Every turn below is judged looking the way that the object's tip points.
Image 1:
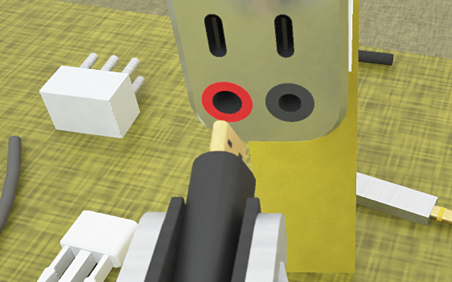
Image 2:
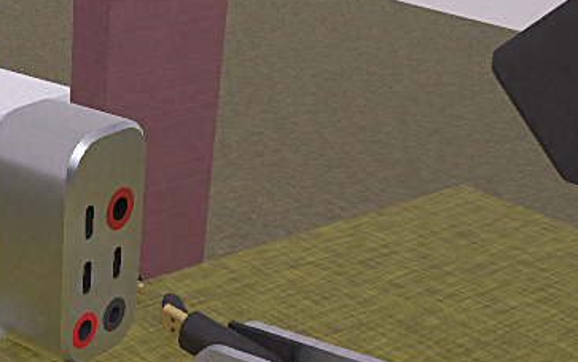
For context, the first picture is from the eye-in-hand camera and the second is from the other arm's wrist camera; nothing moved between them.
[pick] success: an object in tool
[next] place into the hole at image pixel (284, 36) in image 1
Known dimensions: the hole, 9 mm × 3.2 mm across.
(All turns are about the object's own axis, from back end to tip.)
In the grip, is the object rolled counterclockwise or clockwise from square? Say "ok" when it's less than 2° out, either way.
Counterclockwise

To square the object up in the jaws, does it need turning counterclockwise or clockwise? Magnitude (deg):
Clockwise, 18.3°
